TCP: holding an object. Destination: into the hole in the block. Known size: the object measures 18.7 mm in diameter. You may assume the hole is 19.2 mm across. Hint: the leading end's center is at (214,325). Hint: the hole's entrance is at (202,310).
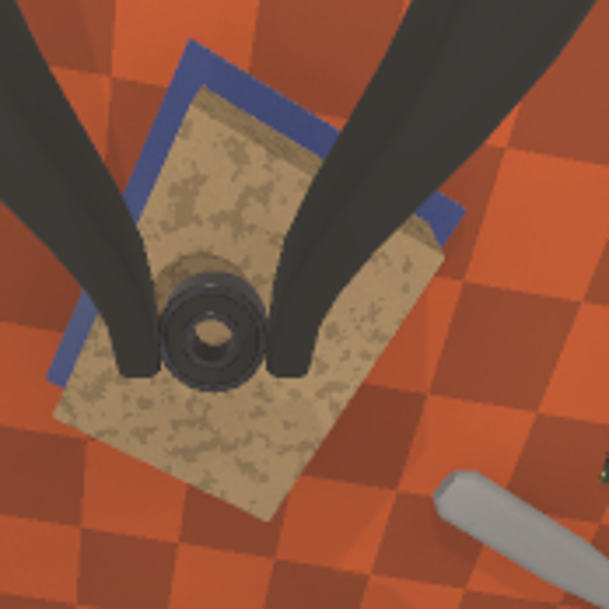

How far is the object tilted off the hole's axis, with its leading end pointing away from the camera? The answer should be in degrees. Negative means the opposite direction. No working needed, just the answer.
0

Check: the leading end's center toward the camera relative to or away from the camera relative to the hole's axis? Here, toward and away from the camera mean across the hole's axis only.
Toward
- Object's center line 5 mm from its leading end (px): (212,335)
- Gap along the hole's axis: 12 mm
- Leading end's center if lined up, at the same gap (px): (196,333)
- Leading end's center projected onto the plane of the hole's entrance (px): (218,303)
